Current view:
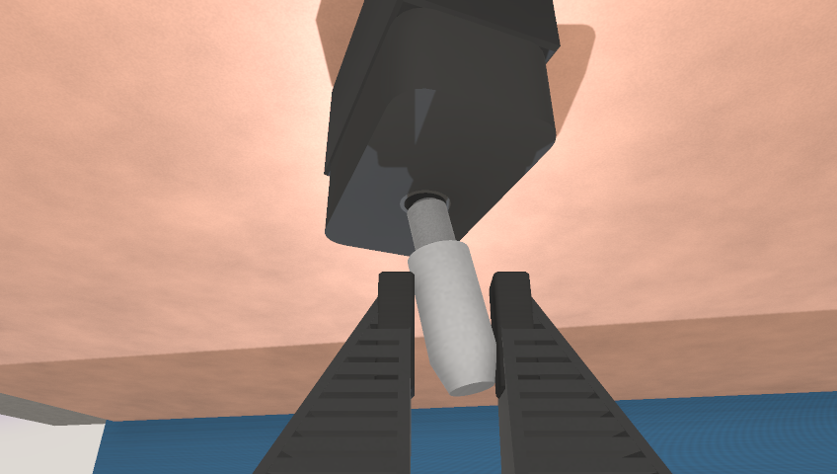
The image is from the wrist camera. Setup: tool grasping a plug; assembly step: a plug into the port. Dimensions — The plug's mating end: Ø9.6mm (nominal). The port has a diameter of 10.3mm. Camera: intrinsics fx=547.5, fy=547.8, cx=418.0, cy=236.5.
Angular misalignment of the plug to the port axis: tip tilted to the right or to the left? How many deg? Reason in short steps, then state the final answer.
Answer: Tip at [425, 205]
30 mm back along its center line: [455, 321]
If it were straight, that would be at [426, 325]
The difference has a component of 28.7 px to the right
At about 4.69 px/mm, that's 28.7 / 4.69 = 6.1 mm
Its tail end leans asin(6.1 / 30) = 12° that way, so its tip points to the left
Answer: 12 degrees left

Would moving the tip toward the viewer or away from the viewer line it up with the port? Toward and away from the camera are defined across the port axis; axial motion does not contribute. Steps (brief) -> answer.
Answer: Tip at [425, 205], port at [425, 204]
Gap along the axis ≈ 0.8 mm
Pushed straight in, it lands at [425, 202]
Its miss has a component of 1.5 px toward the viewer
Scale that way ≈ 2.19 px/mm
Offset = 1.5 / 2.19 = 0.7 mm
Answer: Away
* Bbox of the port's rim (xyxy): [404, 192, 446, 214]
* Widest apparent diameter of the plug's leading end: 28 px
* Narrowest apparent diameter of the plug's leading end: 15 px
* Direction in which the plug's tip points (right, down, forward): [-0.20, -0.85, 0.48]
